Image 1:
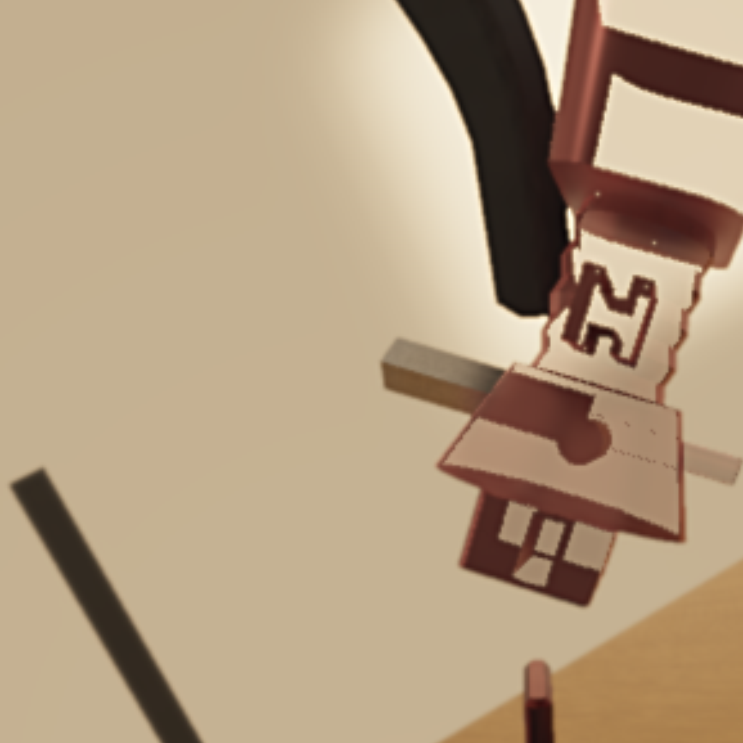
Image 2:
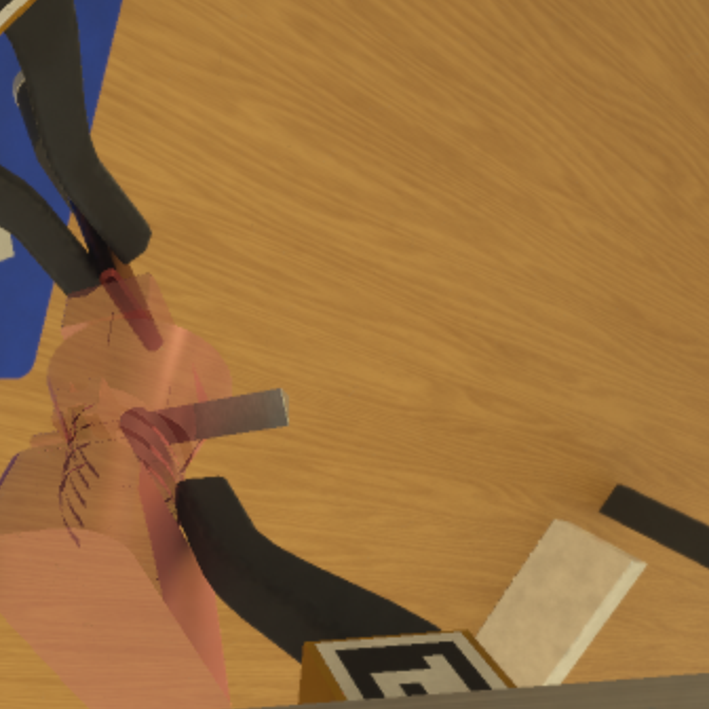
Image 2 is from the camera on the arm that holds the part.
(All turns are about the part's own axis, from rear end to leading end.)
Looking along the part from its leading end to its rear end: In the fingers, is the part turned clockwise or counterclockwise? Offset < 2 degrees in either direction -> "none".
Clockwise
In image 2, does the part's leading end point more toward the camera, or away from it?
Away
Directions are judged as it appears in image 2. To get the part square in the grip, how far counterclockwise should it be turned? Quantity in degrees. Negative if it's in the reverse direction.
-23.8
